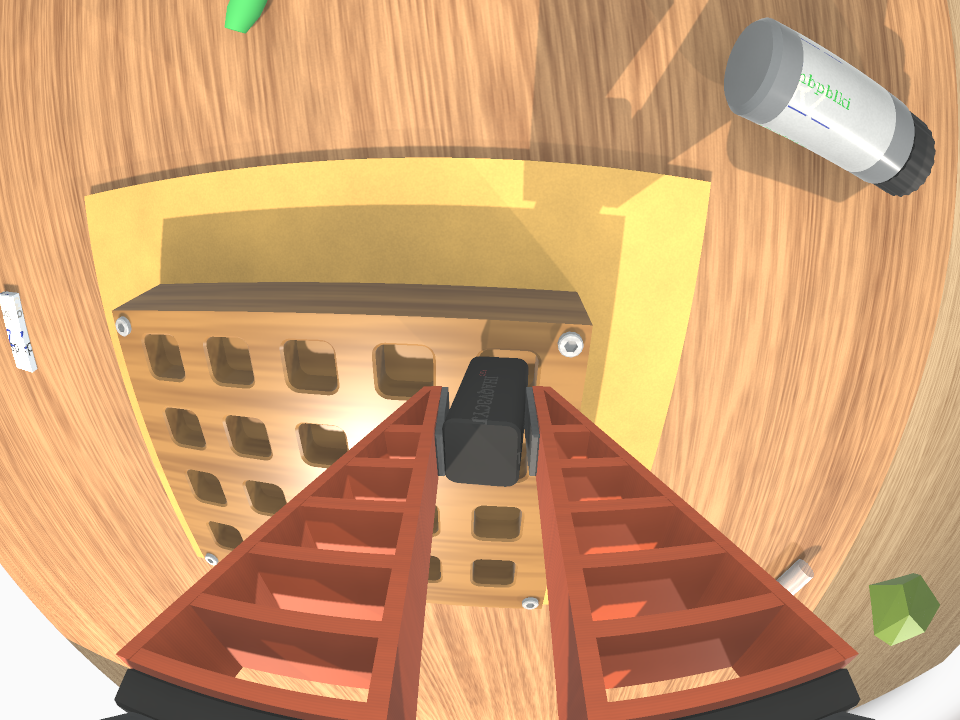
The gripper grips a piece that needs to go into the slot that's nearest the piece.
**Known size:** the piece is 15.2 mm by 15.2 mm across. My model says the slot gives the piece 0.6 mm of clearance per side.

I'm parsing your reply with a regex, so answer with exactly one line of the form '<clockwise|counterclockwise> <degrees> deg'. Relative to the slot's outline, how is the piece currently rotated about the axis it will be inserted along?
counterclockwise 2 deg
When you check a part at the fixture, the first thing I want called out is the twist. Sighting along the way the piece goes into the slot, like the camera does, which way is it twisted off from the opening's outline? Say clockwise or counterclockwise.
counterclockwise
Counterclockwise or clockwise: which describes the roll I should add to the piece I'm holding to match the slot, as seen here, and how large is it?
Clockwise, 2°.
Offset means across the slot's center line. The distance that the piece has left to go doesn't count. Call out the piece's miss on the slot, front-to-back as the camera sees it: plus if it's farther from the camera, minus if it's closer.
-2.0 mm
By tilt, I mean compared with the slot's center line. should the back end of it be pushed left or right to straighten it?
right
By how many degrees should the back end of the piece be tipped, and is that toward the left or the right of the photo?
5°, toward the right.
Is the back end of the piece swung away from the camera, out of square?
No
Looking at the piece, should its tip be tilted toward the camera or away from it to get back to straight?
toward
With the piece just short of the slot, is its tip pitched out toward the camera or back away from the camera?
Back away from the camera
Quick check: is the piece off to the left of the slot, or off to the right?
It's off to the left.
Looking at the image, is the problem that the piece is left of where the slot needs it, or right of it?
It's left of it.
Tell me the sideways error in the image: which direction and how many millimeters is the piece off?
Left, 2.3 mm
